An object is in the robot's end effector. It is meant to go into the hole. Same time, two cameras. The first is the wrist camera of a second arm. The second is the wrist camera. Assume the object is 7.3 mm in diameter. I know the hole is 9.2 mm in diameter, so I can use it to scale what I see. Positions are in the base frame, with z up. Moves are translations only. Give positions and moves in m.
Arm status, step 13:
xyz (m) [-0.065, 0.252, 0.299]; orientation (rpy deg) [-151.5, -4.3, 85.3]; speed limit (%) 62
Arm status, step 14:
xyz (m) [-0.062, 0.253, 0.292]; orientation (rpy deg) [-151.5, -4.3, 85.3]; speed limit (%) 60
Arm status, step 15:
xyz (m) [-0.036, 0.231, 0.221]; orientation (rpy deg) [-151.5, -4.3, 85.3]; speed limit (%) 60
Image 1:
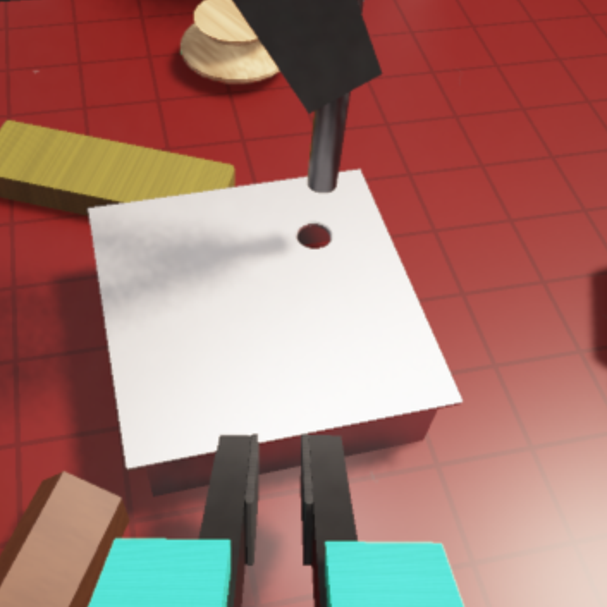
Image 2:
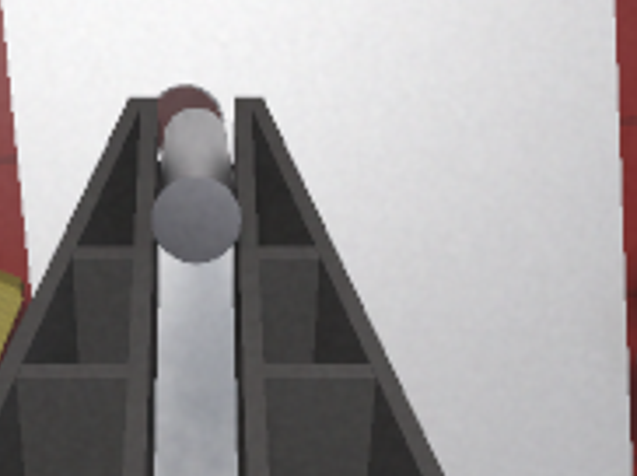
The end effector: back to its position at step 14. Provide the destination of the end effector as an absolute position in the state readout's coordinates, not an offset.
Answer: [-0.062, 0.253, 0.292]

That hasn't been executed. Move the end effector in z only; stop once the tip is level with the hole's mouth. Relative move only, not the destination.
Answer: [0.000, 0.000, -0.018]
